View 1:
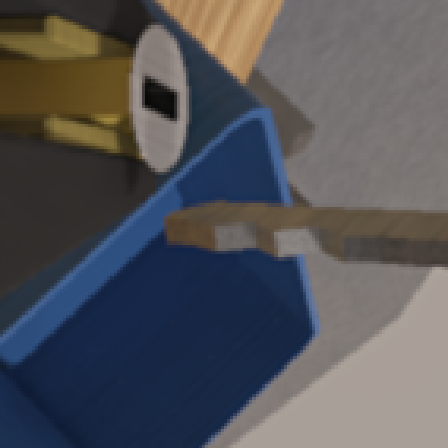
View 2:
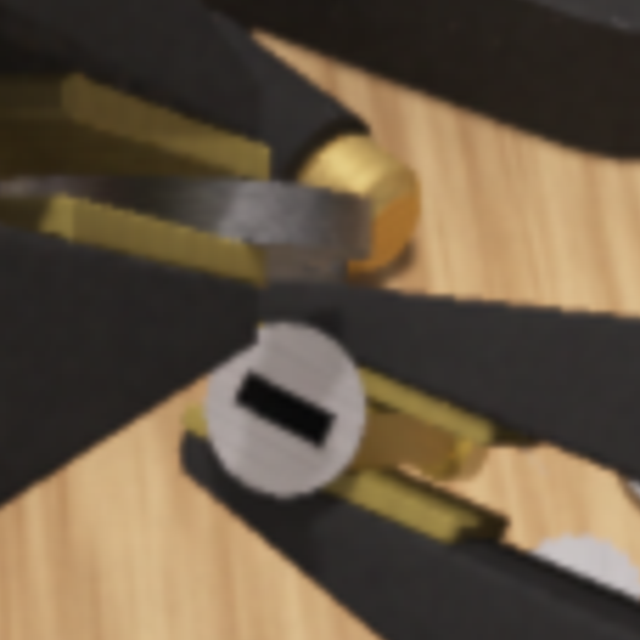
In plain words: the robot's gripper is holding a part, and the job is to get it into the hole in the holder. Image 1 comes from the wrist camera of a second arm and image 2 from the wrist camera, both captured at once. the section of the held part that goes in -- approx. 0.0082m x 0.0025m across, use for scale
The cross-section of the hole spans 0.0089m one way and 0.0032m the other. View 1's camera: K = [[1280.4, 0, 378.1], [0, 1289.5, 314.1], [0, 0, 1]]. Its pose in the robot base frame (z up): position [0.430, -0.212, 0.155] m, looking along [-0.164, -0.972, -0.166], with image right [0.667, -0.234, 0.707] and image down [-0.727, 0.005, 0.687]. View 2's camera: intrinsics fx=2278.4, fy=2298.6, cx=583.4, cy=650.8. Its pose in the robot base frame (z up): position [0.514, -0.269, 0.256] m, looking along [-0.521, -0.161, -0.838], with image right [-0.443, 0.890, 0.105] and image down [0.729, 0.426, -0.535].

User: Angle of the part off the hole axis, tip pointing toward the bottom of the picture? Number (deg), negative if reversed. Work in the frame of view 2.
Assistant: 0
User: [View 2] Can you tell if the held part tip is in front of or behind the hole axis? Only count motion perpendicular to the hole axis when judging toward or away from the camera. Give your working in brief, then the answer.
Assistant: View 2: tip at x=328, y=266, hole at x=284, y=409
View 1: tip at x=171, y=226, hole at x=160, y=99
Let g be the gap along the axis, d the offset away from view 2's camera, and s the offset downward in view 2
s ≈ -12.2 mm
In view 2 it looks -3.1 mm out along the axis: 0.34 g + 0.94 d + 0.09 s = -3.1
In view 1 it looks 0.7 mm out along the axis: 0.92 g + 0.39 d - 0.05 s = 0.7
Solving: g = 1.2 mm, d = -2.6 mm
Answer: In front
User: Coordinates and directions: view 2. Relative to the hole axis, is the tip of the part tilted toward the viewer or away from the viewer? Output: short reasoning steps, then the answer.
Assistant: Tip at x=328, y=266
50 mm back along its center line: x=165, y=216
If it were straight, that would be at x=64, y=201
The difference has a component of 99.9 px toward the viewer
At about 15.24 px/mm, that's 99.9 / 15.24 = 6.6 mm
Its tail end leans asin(6.6 / 50) = 8° that way, so its tip points away from the viewer
Answer: Away
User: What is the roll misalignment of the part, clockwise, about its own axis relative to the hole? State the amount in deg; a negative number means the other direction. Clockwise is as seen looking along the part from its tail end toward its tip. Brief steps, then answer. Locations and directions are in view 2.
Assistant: Across its tip, its midline runs from x=328, y=282 to x=328, y=250
Matched to the hole, that would run from x=321, y=280 to x=335, y=252
So it's rolled about 25° anticlockwise
Answer: -25
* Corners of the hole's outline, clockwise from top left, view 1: x=142, y=73, x=178, y=92, x=176, y=123, x=141, y=106
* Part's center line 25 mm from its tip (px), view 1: x=407, y=237
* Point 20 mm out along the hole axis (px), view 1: x=355, y=97
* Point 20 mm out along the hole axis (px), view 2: x=193, y=404
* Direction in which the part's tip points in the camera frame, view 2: [0.09, -0.11, 0.99]
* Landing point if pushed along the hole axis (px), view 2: x=333, y=267
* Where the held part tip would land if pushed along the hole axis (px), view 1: x=160, y=225
